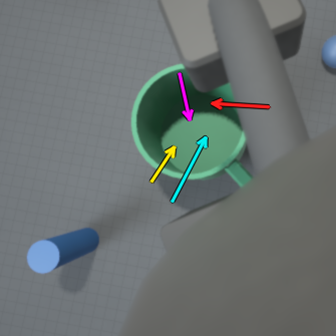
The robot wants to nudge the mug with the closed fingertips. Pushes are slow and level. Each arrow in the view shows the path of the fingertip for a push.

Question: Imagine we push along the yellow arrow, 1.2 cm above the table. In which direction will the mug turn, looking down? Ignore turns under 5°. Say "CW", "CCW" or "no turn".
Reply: CW
